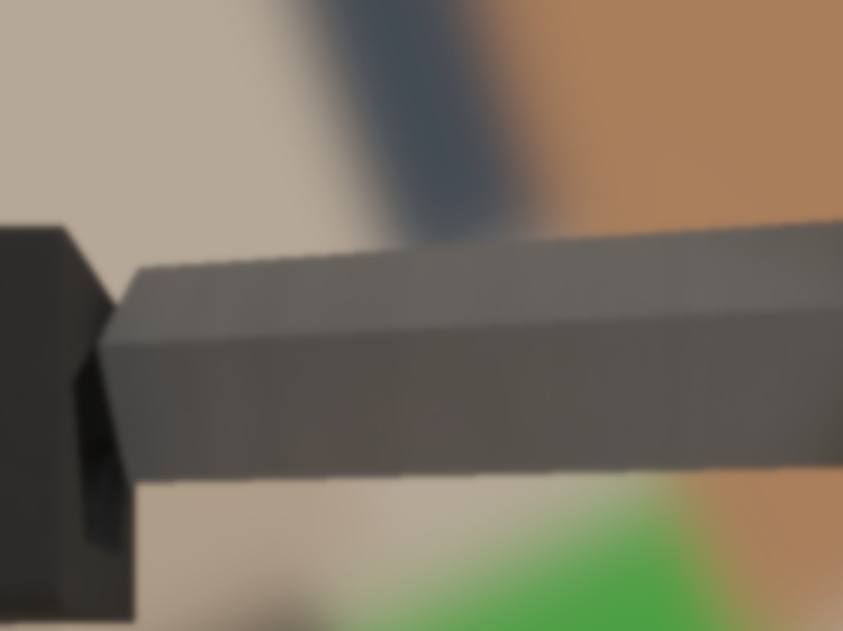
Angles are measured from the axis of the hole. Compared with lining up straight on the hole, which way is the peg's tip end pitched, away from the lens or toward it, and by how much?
Away from the lens, 12°
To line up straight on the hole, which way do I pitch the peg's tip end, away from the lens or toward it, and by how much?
Toward the lens, 12°
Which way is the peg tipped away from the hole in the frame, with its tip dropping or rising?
dropping
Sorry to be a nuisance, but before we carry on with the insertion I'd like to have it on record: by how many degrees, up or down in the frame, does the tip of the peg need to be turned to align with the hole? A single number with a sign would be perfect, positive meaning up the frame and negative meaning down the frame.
+2°
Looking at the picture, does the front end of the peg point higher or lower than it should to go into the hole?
lower
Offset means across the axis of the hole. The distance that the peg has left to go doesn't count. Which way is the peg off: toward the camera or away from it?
Away from the camera, 4.2 mm.
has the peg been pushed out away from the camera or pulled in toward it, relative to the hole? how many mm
pushed out away from the camera, 4.2 mm
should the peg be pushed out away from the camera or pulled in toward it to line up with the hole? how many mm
pulled in toward the camera, 4.2 mm
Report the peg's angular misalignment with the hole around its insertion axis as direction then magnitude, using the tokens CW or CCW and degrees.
CCW 14
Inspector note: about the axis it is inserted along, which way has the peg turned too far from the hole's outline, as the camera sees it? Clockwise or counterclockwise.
counterclockwise
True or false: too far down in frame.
False
